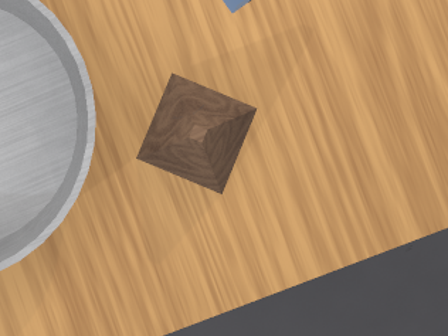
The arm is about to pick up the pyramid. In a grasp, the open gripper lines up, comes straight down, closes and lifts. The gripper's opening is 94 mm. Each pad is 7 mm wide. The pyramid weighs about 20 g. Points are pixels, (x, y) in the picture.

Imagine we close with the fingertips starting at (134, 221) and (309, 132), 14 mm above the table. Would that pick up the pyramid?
No.
